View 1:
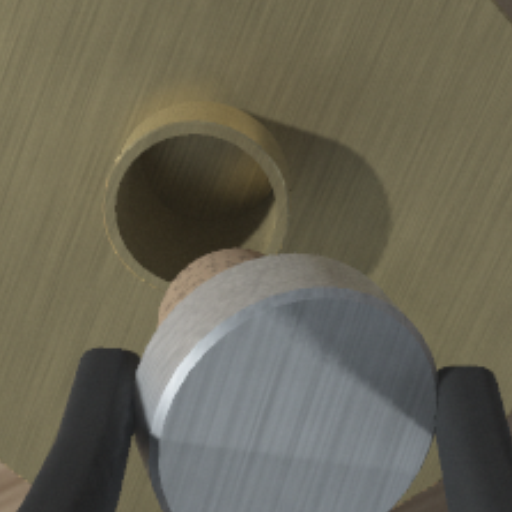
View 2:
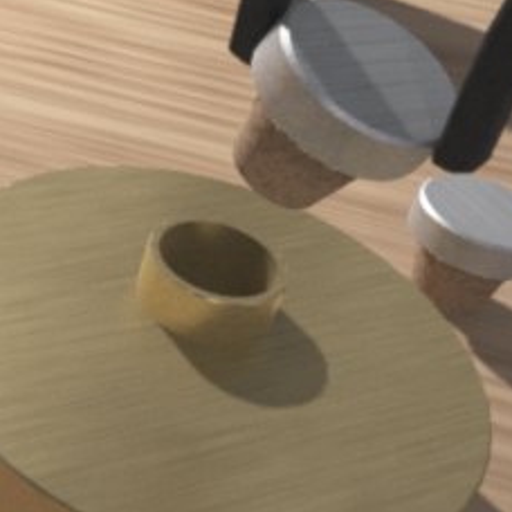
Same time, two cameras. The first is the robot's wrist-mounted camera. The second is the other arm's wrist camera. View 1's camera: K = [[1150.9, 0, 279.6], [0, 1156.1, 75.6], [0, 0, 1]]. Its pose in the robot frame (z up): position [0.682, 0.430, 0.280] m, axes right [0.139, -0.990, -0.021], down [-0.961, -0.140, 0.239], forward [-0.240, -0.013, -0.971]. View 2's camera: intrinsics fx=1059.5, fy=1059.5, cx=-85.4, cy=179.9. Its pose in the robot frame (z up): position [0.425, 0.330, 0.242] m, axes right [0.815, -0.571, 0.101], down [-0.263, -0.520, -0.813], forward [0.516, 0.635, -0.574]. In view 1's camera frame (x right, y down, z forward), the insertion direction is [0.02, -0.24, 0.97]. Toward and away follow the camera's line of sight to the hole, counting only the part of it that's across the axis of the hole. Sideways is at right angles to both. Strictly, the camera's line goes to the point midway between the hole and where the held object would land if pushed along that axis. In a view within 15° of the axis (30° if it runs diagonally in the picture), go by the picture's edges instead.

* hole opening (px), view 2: (218, 257)
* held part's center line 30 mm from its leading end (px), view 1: (295, 422)
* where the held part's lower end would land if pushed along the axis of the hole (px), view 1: (239, 234)
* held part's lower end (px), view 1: (228, 315)
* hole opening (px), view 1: (195, 211)
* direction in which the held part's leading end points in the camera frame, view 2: [-0.30, 0.59, 0.75]
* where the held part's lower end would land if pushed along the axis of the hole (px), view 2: (236, 281)
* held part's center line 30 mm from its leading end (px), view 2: (364, 75)
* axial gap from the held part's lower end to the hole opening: 3.21 cm
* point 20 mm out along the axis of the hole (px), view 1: (184, 256)
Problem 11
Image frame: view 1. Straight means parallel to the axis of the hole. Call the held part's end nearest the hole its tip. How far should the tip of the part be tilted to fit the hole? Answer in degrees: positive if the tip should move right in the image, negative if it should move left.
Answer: +20°
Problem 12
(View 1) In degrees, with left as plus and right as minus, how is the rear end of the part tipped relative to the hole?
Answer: -20°
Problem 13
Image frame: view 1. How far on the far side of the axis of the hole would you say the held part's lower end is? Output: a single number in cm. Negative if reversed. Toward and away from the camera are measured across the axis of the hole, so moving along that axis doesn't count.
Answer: +0.26
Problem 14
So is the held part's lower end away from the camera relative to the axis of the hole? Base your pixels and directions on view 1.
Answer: yes
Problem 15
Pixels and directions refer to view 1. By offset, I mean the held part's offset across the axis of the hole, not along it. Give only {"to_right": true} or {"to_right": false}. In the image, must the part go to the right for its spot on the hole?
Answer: {"to_right": false}
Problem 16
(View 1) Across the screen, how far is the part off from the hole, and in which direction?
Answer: 8.4 mm to the right
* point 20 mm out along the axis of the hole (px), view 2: (241, 189)
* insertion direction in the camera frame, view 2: [-0.10, 0.81, 0.57]
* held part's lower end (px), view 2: (277, 168)
